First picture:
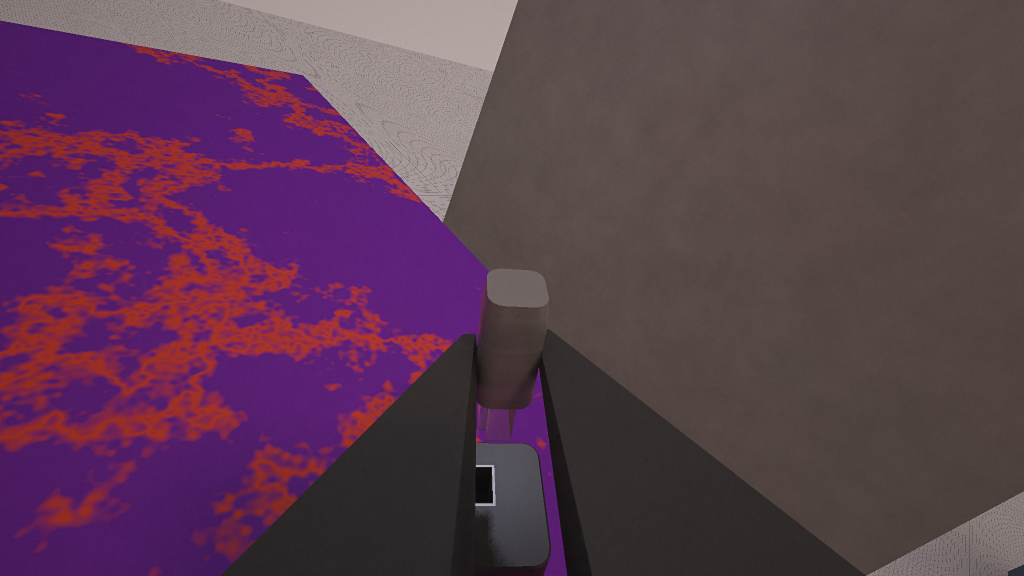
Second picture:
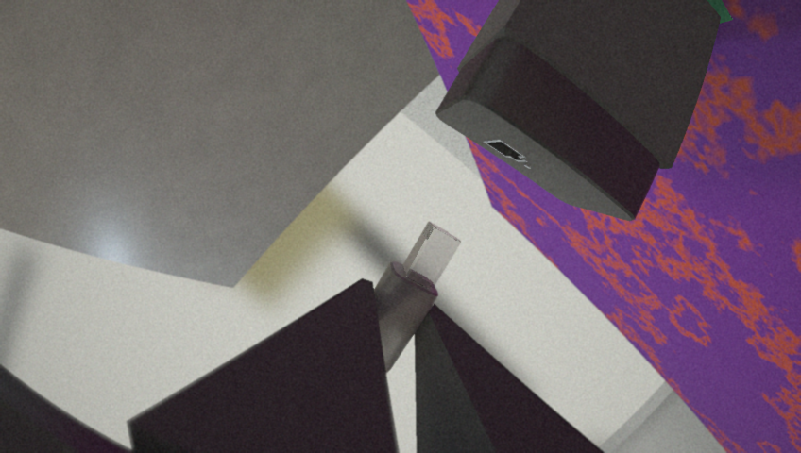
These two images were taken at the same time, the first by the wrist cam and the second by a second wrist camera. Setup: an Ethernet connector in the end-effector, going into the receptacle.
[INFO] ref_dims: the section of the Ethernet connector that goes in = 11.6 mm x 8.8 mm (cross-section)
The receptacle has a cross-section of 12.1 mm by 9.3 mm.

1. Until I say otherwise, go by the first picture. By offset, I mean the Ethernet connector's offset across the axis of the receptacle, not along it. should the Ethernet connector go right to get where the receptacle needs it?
no

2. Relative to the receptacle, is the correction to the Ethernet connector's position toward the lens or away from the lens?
Toward the lens

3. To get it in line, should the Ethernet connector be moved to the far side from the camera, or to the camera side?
To the camera side, 3 mm.

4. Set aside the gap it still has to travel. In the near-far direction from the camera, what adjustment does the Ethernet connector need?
Move it nearer the camera.
